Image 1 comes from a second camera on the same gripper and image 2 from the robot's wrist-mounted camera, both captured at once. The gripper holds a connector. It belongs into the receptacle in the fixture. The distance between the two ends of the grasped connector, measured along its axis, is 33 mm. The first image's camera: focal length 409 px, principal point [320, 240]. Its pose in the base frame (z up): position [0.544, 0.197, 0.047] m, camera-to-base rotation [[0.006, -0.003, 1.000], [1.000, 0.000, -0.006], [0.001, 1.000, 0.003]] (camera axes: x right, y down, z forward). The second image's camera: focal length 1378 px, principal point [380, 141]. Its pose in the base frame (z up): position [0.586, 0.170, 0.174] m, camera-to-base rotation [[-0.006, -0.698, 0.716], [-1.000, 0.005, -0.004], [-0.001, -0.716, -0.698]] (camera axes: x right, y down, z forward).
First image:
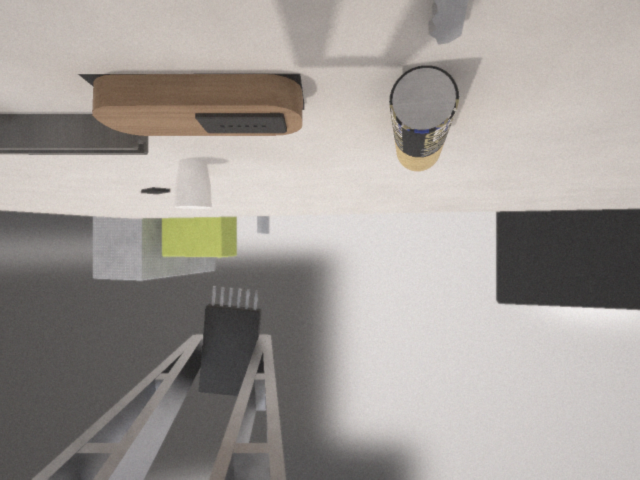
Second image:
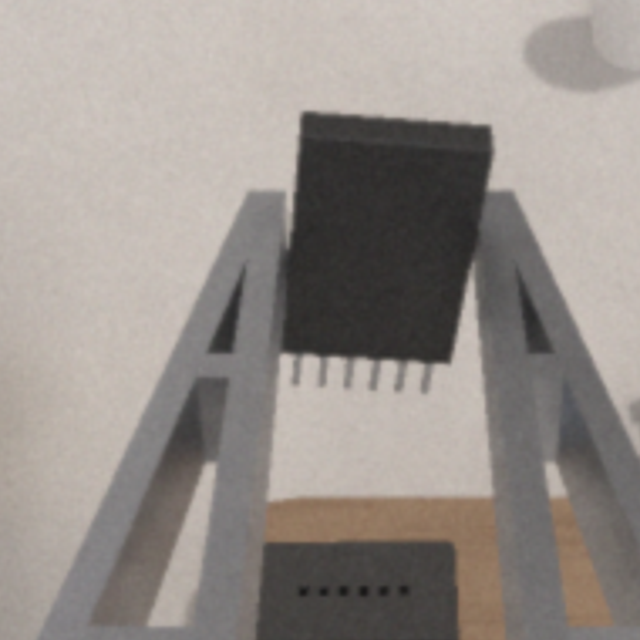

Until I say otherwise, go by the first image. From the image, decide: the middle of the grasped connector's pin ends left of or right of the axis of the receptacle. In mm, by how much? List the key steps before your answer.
Tip at [235, 288], receptacle at [243, 126]
Gap along the axis ≈ 50.0 mm
Pushed straight in, it lands at [238, 125]
Its miss has a component of 4.7 px left
Scale that way ≈ 3.3 px/mm
Offset = 4.7 / 3.3 = 1.4 mm
Answer: 1.4 mm left

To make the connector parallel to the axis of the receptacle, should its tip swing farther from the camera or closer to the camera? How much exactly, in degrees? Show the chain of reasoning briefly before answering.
If it were straight, the connector would be seen about 92° from end-on
It's seen about 103° from end-on
Its back end leans 103 - 92 = 11° farther from the camera, so its tip points closer to the camera
Answer: 11 deg farther

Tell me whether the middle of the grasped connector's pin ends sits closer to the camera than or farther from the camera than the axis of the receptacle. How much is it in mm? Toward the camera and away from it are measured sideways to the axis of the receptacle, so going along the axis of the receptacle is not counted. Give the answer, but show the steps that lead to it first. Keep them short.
The first image: tip at [235, 288], receptacle at [243, 126]
The second image: tip at [360, 387], receptacle at [353, 590]
Let g be the gap along the axis, d the offset away from the first image's camera, and s the offset to the right in the first image
s ≈ -1.4 mm
In the first image it looks 47.0 mm out along the axis: 0.94 g + 0.34 d = 47.0
In the second image it looks 19.0 mm out along the axis: 0.39 g + 0.89 d + 0.22 s = 19.0
Solving: g = 50.1 mm, d = -0.3 mm
Answer: 0.3 mm closer

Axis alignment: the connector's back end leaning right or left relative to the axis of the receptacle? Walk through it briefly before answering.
Tip at [235, 288]
30 mm back along its center line: [227, 384]
If it were straight, that would be at [234, 391]
The difference has a component of 7.1 px left
At about 3.42 px/mm, that's 7.1 / 3.42 = 2.1 mm
Its back end leans asin(2.1 / 30) = 4° that way, so its tip points right
Answer: left
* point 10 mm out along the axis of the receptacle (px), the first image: [242, 158]
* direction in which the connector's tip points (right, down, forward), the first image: [0.10, -0.99, -0.09]
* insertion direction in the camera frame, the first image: [0.00, -1.00, 0.08]
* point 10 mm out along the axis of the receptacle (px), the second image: [352, 556]
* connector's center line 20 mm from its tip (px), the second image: [381, 239]
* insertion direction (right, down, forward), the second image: [0.00, 0.66, 0.76]
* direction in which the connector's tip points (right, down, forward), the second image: [-0.10, 0.77, 0.63]
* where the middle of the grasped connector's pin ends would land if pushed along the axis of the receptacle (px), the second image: [364, 593]
